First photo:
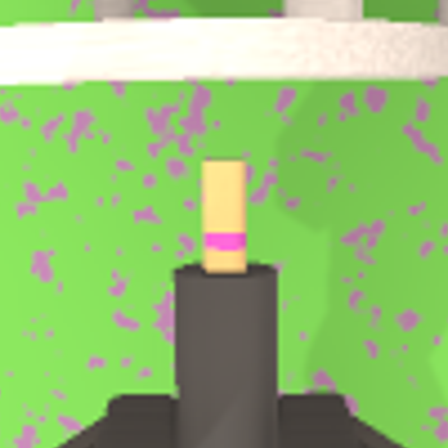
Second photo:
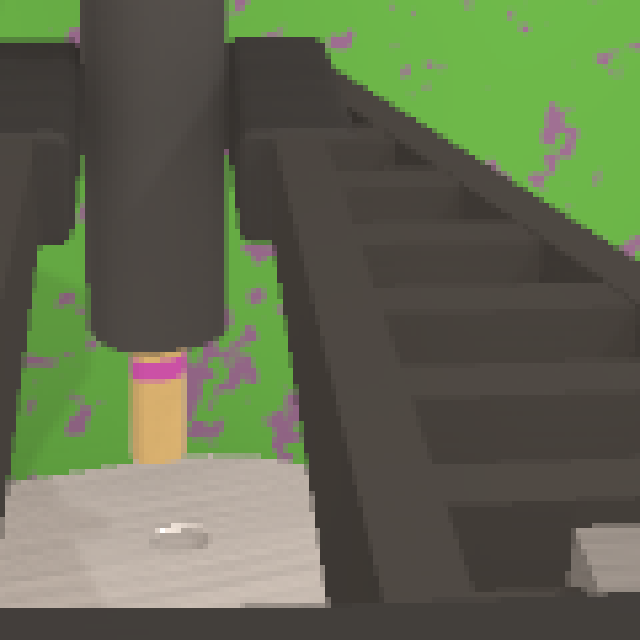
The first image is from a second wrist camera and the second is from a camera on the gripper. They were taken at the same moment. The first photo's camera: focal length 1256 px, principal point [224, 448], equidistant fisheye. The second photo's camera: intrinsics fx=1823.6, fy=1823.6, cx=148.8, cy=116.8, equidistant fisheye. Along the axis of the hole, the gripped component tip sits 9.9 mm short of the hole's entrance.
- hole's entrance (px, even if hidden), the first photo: [205, 70]
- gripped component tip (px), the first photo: [223, 160]
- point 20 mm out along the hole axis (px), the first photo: [207, 247]
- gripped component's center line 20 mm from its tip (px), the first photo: [226, 336]
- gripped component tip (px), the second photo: [158, 454]
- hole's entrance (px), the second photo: [181, 538]
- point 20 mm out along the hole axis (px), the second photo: [180, 336]
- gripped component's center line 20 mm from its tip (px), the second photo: [156, 239]
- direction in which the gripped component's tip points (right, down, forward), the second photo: [0.01, 0.95, 0.30]
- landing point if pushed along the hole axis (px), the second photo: [159, 552]
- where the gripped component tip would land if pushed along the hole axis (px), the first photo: [222, 70]
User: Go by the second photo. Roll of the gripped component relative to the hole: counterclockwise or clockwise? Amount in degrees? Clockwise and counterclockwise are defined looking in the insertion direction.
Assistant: Unclear from this view: somewhere between 27° clockwise and 18° counterclockwise. I'd look again from closer, or from another side.
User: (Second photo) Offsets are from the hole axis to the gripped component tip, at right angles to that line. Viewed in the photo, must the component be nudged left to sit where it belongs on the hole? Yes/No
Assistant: No
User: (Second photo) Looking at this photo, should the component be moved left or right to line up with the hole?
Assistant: It should be moved right.
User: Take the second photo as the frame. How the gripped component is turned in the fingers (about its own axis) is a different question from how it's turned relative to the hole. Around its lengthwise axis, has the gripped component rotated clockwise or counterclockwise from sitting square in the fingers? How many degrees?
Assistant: Unclear from this view: probably between 6° clockwise and 39° counterclockwise. A closer look or another angle would help.
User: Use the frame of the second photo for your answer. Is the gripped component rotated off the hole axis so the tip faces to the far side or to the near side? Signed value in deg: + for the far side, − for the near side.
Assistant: 0
